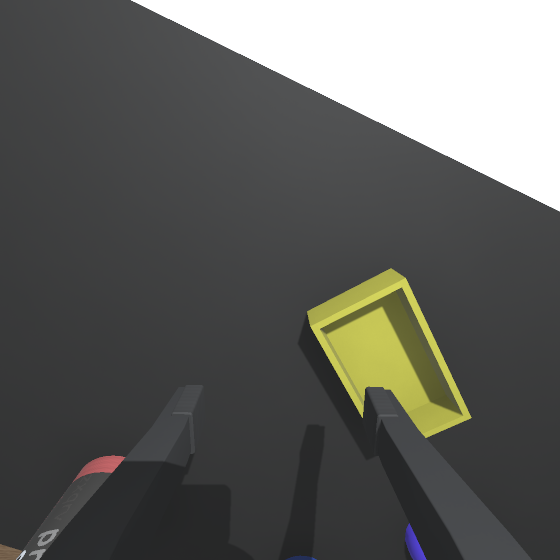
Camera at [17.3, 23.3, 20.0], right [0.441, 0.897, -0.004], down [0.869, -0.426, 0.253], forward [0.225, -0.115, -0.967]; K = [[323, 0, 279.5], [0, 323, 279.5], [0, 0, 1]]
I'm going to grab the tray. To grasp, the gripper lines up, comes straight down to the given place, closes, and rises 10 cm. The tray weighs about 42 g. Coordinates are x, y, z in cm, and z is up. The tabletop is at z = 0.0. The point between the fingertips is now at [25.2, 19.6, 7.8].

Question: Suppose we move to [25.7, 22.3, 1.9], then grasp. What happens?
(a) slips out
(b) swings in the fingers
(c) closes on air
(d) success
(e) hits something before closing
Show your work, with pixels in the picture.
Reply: Open fingertips: [270, 332] and [384, 333]
Their height above the table: 1.9 cm
Way in: clear.
The fingers overlap it by 0.6 cm from their tips.
Width at the pads: 1.2 cm
Once gripped, the pads press on it about 15° from head-on.
Weight: about 42 g
Center of mass: [385, 360], 5.2 cm horizontally from the middle of where it's gripped
The pads can hold that.
Answer: d
